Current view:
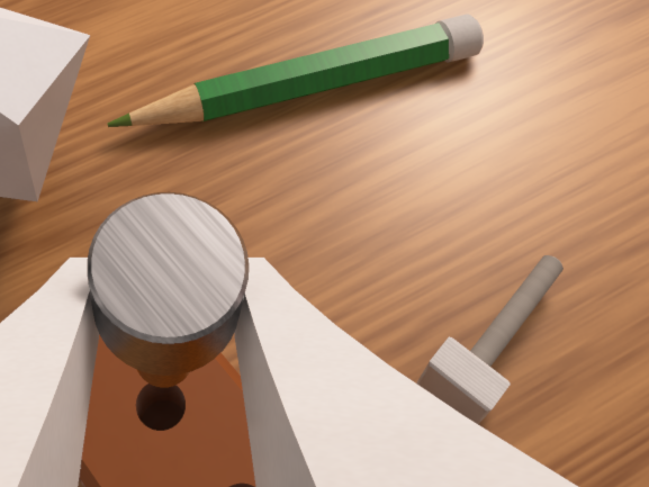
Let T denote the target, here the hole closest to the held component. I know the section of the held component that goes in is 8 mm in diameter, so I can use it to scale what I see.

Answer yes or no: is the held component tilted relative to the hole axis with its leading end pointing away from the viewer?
yes
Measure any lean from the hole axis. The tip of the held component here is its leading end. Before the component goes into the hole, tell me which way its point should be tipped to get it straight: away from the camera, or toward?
Toward
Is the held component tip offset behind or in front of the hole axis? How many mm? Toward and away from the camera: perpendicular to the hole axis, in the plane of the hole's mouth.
2.1 mm in front
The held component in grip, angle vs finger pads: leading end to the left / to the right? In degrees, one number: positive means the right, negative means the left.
-1
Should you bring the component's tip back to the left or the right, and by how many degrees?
The right, 3°
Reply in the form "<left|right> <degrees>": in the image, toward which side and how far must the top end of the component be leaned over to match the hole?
left 3
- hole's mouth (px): x=160, y=404
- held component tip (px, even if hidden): x=163, y=359
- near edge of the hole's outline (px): x=164, y=430
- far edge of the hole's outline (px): x=156, y=380
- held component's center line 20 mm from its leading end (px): x=166, y=306
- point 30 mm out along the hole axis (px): x=148, y=341
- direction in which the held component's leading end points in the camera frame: [-0.02, 0.56, 0.83]
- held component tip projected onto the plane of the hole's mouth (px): x=172, y=415
